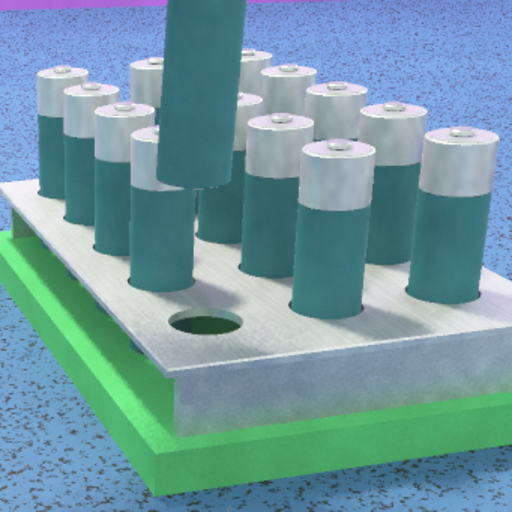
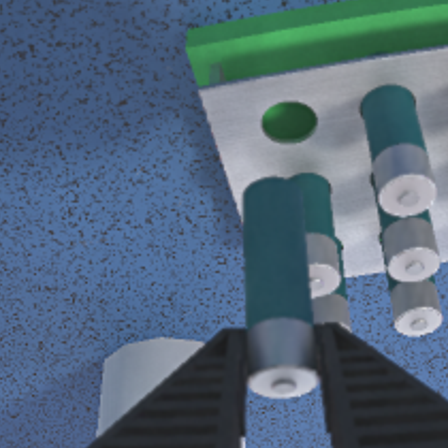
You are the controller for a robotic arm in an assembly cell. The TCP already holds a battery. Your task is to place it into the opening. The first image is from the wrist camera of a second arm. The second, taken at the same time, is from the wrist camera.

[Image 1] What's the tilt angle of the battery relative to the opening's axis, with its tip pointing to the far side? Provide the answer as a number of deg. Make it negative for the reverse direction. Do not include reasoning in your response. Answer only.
-1

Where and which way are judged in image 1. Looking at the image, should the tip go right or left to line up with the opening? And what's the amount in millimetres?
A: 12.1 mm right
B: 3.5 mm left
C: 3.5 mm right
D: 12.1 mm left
C

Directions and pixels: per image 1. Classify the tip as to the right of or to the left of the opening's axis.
Left

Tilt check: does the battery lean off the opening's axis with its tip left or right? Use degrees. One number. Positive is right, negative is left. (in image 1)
-3

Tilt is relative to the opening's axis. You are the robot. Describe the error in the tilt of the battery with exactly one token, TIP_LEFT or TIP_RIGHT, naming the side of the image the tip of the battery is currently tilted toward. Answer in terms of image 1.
TIP_LEFT

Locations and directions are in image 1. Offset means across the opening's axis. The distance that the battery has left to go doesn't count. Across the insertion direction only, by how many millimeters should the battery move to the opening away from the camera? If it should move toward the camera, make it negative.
+6.7 mm

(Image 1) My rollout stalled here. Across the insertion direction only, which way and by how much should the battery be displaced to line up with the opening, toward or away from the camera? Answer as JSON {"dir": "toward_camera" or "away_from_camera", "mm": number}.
{"dir": "away_from_camera", "mm": 6.7}
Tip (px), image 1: (192, 180)
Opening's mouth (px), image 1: (205, 321)
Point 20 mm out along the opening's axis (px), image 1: (208, 229)
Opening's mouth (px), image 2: (289, 123)
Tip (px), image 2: (272, 195)
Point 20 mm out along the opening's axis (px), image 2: (293, 174)
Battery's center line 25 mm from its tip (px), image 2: (277, 281)
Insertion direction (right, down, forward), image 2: [-0.05, -0.75, 0.66]
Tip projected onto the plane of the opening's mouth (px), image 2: (267, 110)
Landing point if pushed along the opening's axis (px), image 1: (188, 332)

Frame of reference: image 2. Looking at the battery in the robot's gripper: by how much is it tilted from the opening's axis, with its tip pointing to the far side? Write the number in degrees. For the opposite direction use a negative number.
-3

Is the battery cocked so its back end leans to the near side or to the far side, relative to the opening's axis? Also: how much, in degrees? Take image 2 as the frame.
3 deg to the far side
